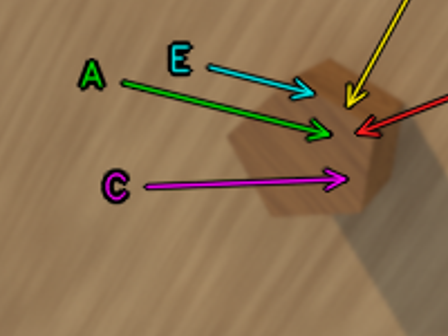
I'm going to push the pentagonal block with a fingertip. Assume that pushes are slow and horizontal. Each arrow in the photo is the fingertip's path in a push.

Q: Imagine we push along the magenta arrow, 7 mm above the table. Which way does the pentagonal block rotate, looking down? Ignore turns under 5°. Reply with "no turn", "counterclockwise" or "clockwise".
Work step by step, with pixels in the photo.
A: The push goes from (146, 186) to (344, 179).
In the photo, it goes mostly right.
The center of mass is at (324, 140). Projected to the push's height, it's at (334, 132).
The push's line passes below the center of mass.
Pushing right, below the center of mass, turns it counterclockwise.
Answer: counterclockwise
